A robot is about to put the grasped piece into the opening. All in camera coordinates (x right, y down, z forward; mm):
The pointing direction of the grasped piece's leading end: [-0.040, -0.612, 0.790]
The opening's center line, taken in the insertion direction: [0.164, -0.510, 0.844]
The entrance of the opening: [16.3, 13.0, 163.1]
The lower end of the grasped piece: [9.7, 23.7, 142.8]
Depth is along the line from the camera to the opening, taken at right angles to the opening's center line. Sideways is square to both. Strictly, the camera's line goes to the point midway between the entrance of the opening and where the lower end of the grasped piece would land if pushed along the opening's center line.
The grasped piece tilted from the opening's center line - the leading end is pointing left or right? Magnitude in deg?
left, 12°

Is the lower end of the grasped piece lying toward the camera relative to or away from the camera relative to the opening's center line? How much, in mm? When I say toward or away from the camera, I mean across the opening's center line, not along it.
toward, 1.1 mm

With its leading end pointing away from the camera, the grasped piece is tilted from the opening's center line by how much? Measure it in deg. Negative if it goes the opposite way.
-6

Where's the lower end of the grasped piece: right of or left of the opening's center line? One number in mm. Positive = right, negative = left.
-2.9
